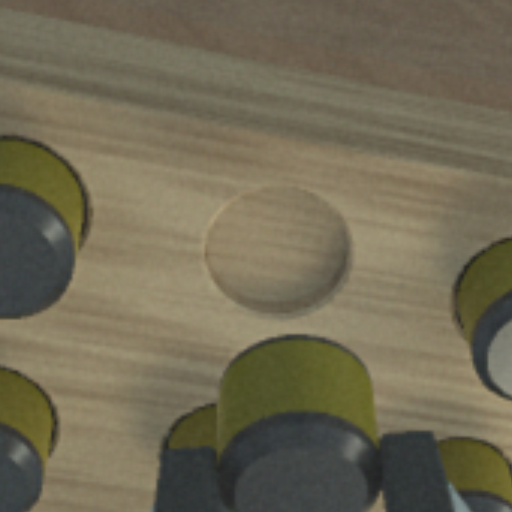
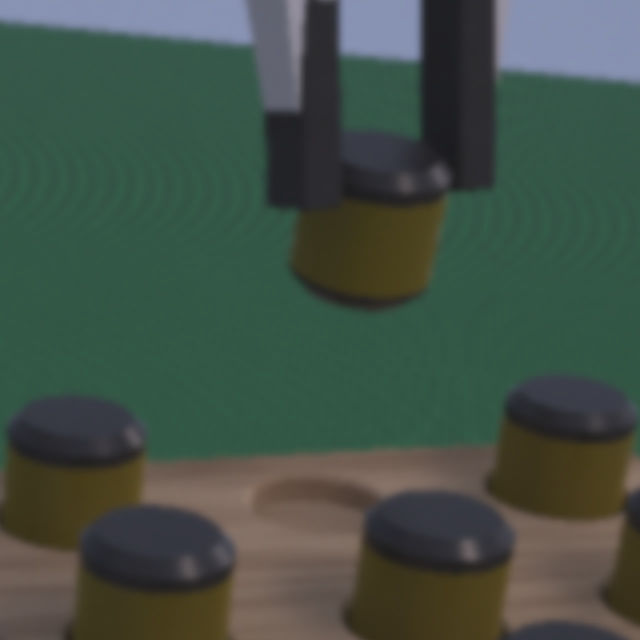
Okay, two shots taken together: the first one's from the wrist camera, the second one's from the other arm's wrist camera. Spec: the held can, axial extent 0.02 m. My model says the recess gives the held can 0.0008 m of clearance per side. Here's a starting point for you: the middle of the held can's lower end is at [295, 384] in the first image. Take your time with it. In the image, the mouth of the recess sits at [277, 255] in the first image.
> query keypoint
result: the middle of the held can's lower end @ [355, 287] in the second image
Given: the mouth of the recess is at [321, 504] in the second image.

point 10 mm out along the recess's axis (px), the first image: [279, 289]
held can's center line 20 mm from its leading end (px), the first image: [301, 492]
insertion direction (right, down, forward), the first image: [-0.09, -0.61, 0.79]
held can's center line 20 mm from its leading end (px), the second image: [381, 154]
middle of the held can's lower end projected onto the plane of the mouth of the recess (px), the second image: [328, 503]
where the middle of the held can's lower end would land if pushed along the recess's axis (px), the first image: [285, 255]

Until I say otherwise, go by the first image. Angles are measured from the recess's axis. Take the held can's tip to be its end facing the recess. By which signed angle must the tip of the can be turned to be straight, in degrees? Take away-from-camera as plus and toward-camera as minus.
+6°

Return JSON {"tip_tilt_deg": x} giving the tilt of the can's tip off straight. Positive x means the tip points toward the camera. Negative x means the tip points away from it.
{"tip_tilt_deg": 6}

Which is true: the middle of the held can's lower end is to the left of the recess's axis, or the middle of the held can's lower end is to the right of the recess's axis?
right
